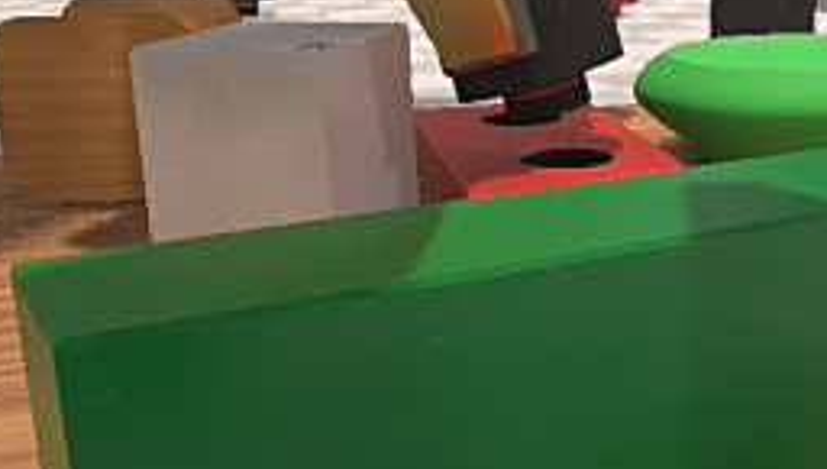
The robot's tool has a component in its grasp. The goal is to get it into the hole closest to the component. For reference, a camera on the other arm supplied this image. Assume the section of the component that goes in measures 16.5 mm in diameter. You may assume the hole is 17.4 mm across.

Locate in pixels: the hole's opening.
(566, 158)
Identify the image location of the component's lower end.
(551, 112)
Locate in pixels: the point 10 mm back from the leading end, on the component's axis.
(536, 61)
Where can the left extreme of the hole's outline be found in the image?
(520, 159)
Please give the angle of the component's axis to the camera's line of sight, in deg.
83
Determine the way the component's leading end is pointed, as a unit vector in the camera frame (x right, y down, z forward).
[0.27, 0.93, 0.26]
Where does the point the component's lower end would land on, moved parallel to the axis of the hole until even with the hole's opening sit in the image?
(552, 150)
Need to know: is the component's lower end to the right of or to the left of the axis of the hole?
Left
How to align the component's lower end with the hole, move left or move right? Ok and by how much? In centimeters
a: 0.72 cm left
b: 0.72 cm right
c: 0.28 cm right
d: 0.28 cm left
c
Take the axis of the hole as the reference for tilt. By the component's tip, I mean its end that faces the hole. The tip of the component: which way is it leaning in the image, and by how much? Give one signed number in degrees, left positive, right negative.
-15°
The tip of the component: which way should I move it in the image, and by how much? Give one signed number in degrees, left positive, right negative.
15°
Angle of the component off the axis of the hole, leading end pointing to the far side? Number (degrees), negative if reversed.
-3
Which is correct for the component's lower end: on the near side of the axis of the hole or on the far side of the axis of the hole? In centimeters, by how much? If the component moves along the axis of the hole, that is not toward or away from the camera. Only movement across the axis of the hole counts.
Hard to tell from this view: probably between 0.00 cm and 1.20 cm to the far side. A closer look or another angle would help.
